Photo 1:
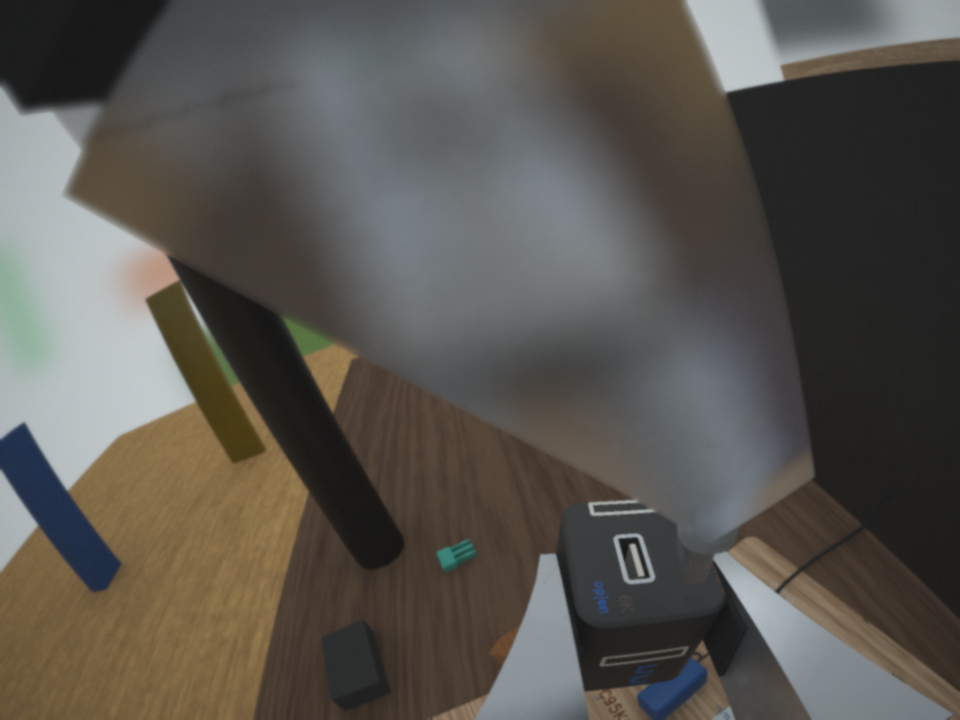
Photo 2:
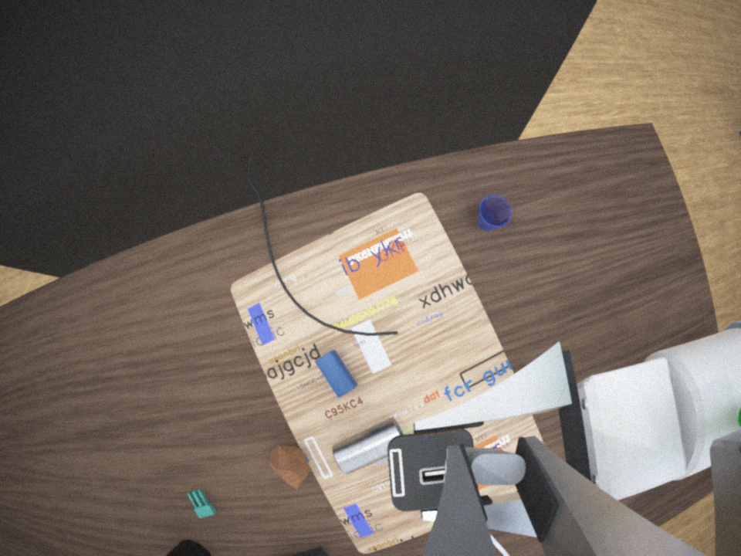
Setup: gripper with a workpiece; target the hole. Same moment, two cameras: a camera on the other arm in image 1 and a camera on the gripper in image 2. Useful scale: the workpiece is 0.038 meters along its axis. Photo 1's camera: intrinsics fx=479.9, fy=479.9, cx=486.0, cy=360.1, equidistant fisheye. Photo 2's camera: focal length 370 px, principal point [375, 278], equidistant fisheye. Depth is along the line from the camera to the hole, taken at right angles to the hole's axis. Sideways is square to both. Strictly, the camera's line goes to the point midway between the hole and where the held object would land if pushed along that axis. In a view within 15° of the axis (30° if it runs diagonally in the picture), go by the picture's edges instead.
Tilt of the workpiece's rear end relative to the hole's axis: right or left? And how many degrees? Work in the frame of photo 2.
1° right
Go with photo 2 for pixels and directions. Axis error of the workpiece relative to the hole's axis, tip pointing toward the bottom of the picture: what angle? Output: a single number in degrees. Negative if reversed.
-5
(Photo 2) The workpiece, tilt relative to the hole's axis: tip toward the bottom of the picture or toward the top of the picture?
up
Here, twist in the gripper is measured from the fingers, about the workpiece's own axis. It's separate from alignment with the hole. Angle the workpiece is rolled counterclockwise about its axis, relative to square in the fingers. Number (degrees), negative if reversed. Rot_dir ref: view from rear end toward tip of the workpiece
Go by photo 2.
-8
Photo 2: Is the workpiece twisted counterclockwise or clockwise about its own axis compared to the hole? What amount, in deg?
11° clockwise
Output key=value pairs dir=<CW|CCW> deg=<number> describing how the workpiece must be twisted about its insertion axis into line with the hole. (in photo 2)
dir=CCW deg=11
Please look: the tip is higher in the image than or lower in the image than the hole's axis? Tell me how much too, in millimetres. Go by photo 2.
7.1 mm higher
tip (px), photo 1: [689, 559]
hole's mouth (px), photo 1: [633, 557]
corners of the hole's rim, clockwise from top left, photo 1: [617, 538], [638, 536], [650, 578], [628, 580]
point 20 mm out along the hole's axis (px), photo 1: [653, 493]
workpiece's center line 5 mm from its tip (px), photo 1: [695, 542]
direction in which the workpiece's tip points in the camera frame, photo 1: [0.09, 0.88, 0.46]
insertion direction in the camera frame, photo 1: [0.00, 0.89, 0.46]
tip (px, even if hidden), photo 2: [469, 457]
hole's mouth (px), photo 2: [437, 475]
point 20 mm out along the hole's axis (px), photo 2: [444, 478]
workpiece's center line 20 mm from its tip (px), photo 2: [482, 463]
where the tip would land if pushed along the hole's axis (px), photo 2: [462, 457]
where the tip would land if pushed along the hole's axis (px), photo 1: [673, 596]
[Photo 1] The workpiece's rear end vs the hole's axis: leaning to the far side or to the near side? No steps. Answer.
near side
